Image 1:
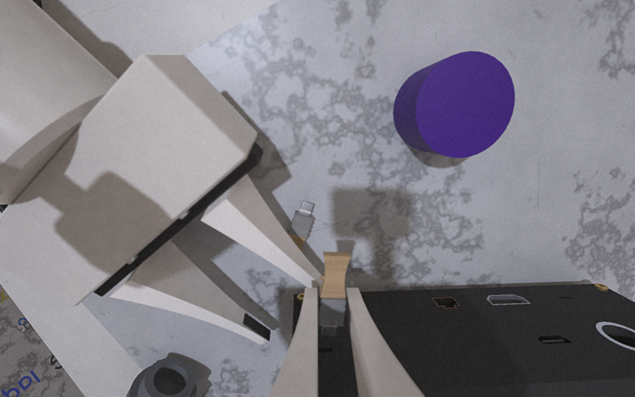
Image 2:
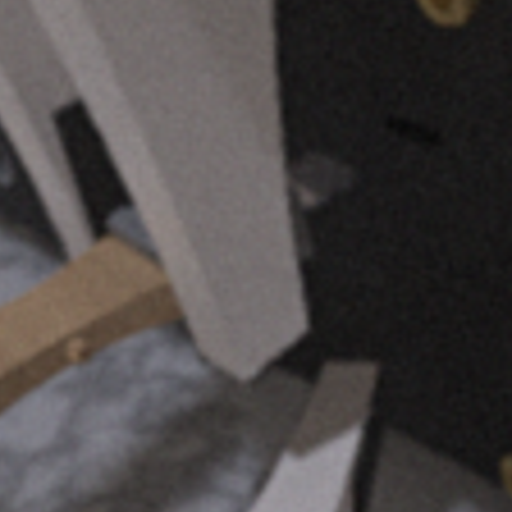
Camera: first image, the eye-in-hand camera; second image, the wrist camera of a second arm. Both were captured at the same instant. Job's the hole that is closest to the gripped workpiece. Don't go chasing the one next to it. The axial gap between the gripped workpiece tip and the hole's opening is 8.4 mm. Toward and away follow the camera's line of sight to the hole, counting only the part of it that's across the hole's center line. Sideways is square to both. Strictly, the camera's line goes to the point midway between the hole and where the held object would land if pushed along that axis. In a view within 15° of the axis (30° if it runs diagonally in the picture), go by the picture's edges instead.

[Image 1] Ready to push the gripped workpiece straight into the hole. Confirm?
No. Swing the gripped workpiece's tail end 4° left, pivoting on its tip. Shift the gripped workpiece 2.1 mm left. Then guide it straight in.
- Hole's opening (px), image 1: (323, 350)
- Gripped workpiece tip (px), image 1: (328, 334)
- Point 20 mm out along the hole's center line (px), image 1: (324, 313)
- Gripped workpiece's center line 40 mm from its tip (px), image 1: (336, 256)
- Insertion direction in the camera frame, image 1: [0.00, 0.97, 0.26]
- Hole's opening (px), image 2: (411, 131)
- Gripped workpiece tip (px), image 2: (336, 165)
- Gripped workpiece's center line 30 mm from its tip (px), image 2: (47, 328)
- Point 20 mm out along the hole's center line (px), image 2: (256, 229)
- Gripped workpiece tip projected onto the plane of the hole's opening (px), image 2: (396, 127)
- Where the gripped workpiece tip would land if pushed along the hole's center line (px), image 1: (328, 349)
